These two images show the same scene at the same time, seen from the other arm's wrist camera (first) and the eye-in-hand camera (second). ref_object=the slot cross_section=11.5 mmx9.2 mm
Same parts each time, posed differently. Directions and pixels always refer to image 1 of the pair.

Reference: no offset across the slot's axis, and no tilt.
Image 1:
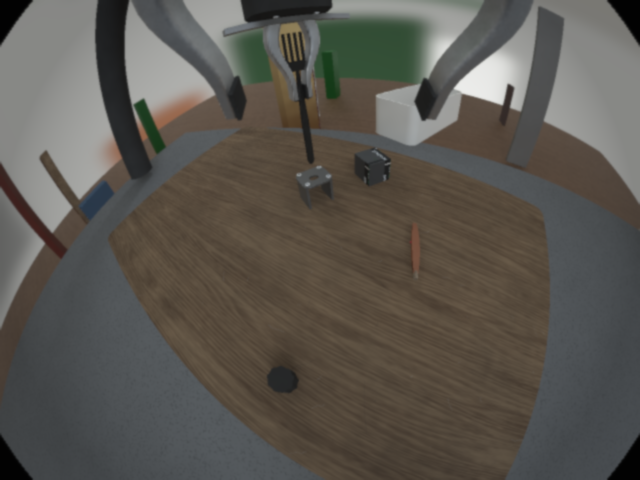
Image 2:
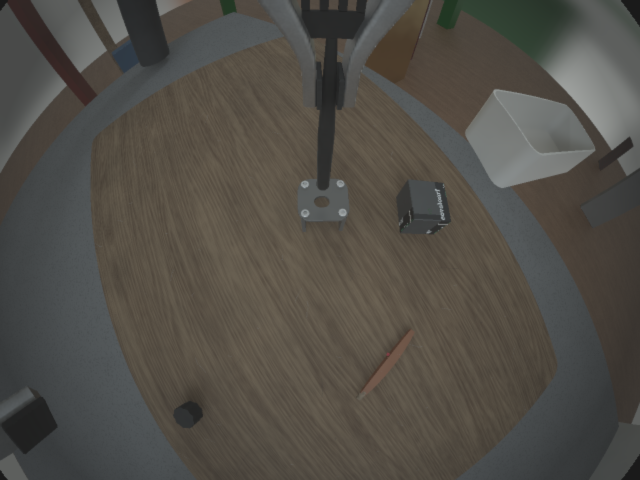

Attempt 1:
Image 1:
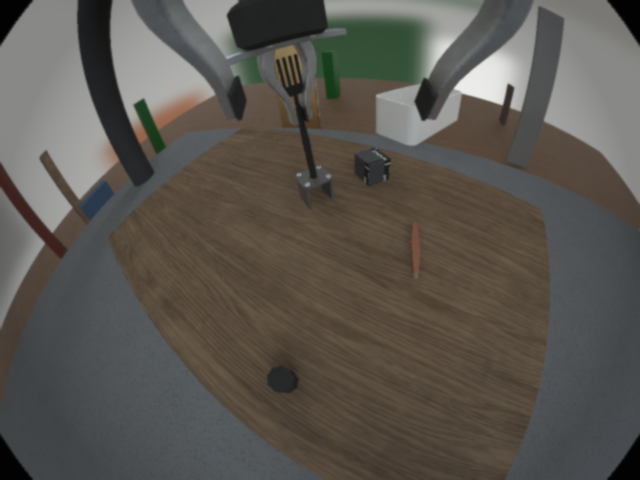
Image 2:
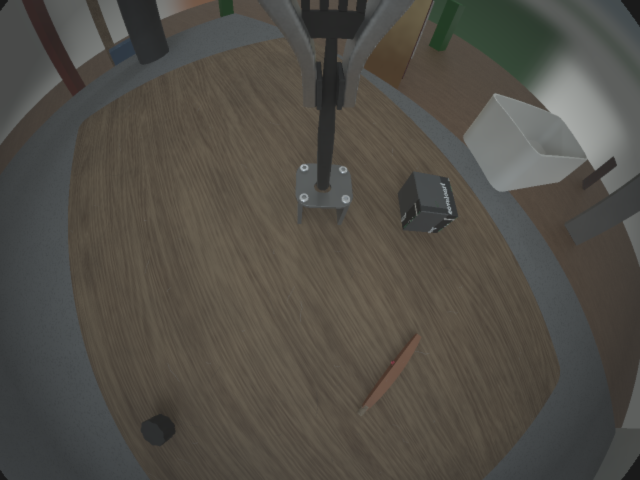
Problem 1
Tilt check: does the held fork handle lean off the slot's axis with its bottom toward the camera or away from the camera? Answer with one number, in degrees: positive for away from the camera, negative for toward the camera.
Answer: 6
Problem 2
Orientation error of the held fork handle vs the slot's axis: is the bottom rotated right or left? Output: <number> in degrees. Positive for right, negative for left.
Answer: 3
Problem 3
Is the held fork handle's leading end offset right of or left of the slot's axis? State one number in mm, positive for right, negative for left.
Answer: 0.5
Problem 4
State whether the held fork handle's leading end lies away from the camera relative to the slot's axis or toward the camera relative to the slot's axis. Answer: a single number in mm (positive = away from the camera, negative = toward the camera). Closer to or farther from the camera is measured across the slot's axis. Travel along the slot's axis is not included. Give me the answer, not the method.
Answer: -1.3
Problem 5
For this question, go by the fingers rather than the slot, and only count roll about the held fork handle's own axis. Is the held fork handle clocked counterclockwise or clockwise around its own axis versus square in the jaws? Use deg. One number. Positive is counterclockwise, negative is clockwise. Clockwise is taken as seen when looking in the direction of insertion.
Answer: 0
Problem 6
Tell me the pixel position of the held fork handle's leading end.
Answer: (314, 177)
